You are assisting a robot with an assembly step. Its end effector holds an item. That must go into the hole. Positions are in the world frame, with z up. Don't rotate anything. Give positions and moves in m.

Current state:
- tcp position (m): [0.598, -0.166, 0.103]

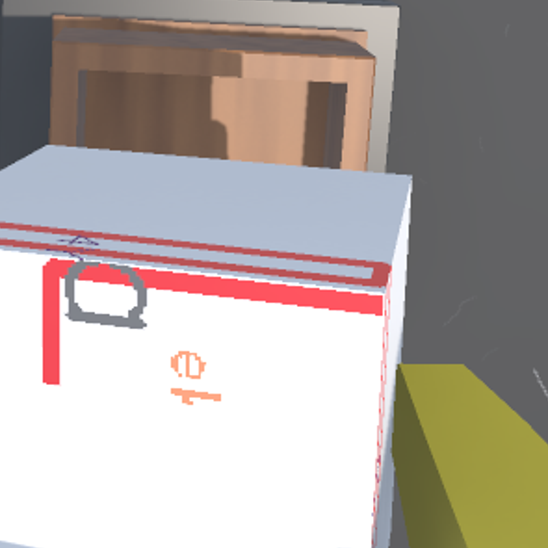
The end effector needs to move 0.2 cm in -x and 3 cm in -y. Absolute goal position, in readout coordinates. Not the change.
[0.596, -0.196, 0.103]
